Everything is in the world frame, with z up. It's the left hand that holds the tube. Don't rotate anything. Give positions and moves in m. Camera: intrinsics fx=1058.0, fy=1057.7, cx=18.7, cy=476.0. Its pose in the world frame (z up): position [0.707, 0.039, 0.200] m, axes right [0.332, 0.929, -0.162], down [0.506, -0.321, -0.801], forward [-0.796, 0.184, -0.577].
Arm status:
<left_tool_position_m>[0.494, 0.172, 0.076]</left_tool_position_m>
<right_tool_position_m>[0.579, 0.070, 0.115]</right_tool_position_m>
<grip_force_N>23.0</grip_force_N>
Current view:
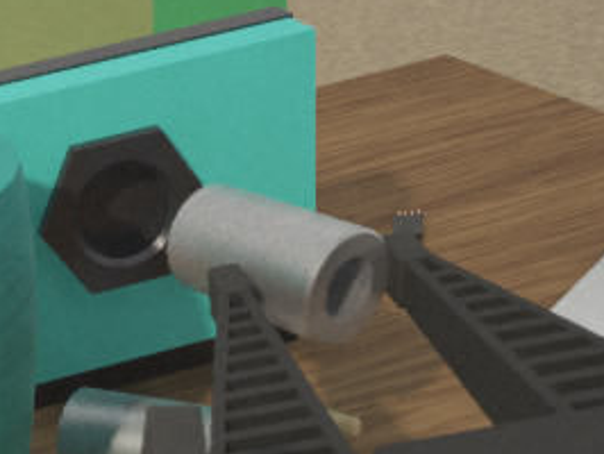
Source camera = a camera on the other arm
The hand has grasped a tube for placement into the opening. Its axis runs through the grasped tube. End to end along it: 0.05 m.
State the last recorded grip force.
23.0 N
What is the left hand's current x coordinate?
0.494
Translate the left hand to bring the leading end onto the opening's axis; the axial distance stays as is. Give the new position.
[0.493, 0.160, 0.072]
